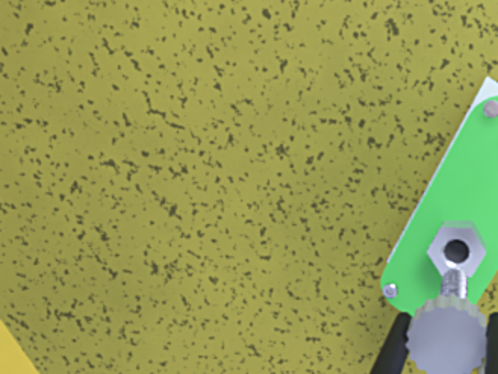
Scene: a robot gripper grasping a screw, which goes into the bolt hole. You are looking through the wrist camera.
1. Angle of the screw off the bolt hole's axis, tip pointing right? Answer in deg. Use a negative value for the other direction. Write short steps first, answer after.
Tip at [455, 279]
30 mm back along its center line: [450, 320]
If it were straight, that would be at [444, 321]
The difference has a component of 5.3 px right
At about 3.94 px/mm, that's 5.3 / 3.94 = 1.3 mm
Its back end leans asin(1.3 / 30) = 2° that way, so its tip points left
Final answer: -2
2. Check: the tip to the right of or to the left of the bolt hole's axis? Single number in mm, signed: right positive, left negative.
+1.9
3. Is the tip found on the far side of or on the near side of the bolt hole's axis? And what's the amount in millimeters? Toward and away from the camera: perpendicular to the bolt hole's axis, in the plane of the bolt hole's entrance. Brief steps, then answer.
Tip at [455, 279], bolt hole at [456, 252]
Gap along the axis ≈ 14.7 mm
Pushed straight in, it lands at [459, 263]
Its miss has a component of 10.1 px to the far side
Scale that way ≈ 2.81 px/mm
Offset = 10.1 / 2.81 = 3.6 mm
Final answer: far side, 3.6 mm
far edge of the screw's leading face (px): [452, 290]
